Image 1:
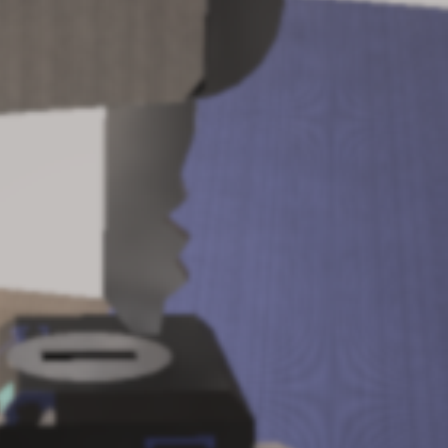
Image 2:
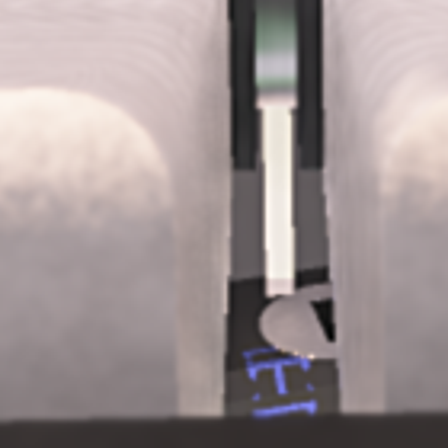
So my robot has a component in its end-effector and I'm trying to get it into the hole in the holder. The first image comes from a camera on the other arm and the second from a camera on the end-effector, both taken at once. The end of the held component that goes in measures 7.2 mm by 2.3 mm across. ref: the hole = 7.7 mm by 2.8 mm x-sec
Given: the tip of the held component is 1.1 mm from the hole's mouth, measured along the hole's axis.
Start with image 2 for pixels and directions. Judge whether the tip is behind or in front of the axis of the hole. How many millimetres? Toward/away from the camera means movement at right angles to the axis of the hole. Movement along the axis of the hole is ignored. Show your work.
Image 2: tip at [280, 289], hole at [333, 319]
Image 1: tip at [146, 329], hole at [88, 356]
Let g be the gap along the axis, d the offset away from image 2's camera, and s the offset to the right in image 2
s ≈ -4.7 mm
In image 2 it looks 2.9 mm out along the axis: 0.87 g + 0.49 d + 0.01 s = 2.9
In image 1 it looks 4.8 mm across the axis (right is positive): 0.99 d - 0.13 s = 4.8
Solving: g = 1.0 mm, d = 4.2 mm
Final answer: Behind, 4.2 mm
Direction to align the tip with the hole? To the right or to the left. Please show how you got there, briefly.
Tip at [280, 289], hole at [333, 319]
Gap along the axis ≈ 1.1 mm
Pushed straight in, it lands at [280, 299]
Its miss has a component of 51.4 px to the left
Scale that way ≈ 10.95 px/mm
Offset = 51.4 / 10.95 = 4.7 mm
Final answer: Right
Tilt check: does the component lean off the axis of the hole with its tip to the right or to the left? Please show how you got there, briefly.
Tip at [280, 289]
20 mm back along its center line: [276, 84]
If it were straight, that would be at [265, 86]
The difference has a component of 10.9 px to the right
At about 11.18 px/mm, that's 10.9 / 11.18 = 1.0 mm
Its tail end leans asin(1.0 / 20) = 3° that way, so its tip points to the left
Final answer: Left
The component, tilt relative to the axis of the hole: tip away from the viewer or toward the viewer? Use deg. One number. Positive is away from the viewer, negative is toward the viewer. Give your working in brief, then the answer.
If it were straight, the component would be seen about 62° from end-on
It's seen about 63° from end-on
Its tail end leans 63 - 62 = 1° away from the viewer, so its tip points toward the viewer
Final answer: -1
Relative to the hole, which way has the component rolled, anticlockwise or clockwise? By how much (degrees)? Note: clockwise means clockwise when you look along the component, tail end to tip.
Clockwise, 11°
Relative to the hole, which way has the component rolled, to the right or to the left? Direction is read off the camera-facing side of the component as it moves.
Left
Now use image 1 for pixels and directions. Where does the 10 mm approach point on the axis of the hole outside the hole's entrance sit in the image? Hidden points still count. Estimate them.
[89, 233]
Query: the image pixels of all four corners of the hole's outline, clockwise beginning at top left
[40, 351], [135, 350], [138, 360], [41, 361]
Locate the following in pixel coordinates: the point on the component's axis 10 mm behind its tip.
[149, 211]
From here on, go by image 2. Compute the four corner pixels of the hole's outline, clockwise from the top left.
[309, 301], [338, 296], [358, 338], [328, 343]
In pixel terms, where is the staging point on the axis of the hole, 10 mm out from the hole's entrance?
[327, 217]
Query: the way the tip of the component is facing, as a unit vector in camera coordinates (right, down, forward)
[0.01, 0.98, 0.22]
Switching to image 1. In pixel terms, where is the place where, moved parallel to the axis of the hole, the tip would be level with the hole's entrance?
[146, 341]
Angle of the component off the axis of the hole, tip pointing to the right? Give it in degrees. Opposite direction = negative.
-1
